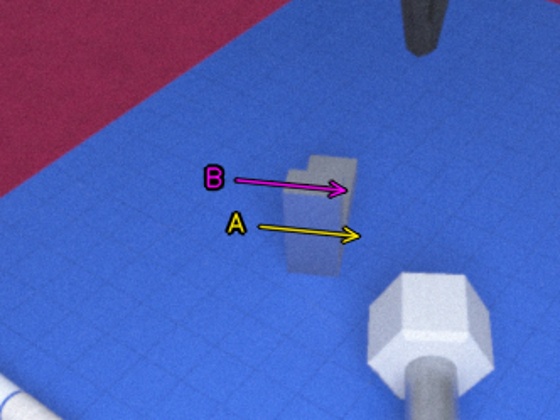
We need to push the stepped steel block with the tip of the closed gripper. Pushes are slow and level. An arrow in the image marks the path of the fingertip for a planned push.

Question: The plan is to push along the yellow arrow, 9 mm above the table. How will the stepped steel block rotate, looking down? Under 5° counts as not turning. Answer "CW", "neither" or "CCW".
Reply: CCW
